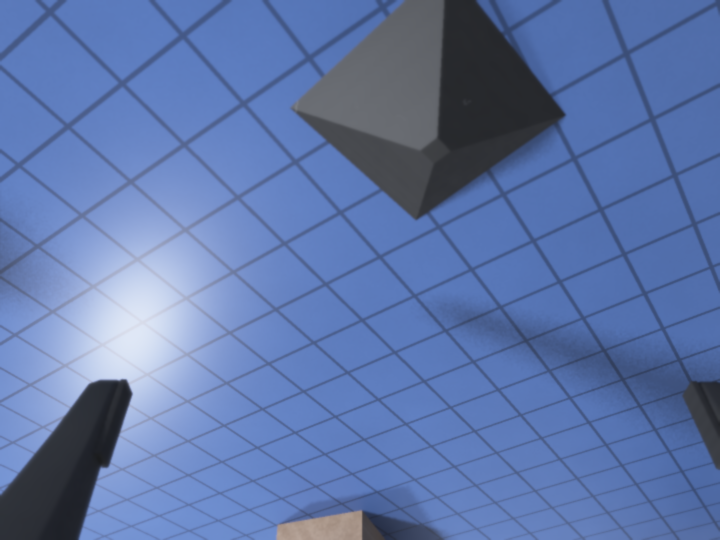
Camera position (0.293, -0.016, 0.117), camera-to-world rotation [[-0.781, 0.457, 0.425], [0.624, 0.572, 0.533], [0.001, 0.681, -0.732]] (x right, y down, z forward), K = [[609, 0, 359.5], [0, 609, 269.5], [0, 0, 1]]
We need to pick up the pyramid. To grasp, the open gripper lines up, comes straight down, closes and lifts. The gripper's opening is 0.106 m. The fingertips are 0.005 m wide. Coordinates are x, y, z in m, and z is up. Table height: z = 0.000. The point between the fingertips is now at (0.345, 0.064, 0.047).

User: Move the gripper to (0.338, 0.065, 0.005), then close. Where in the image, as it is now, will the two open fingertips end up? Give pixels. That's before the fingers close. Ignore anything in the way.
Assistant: (202, 230) and (648, 232)

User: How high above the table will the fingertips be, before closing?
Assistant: 0.005 m

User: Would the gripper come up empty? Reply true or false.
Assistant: true
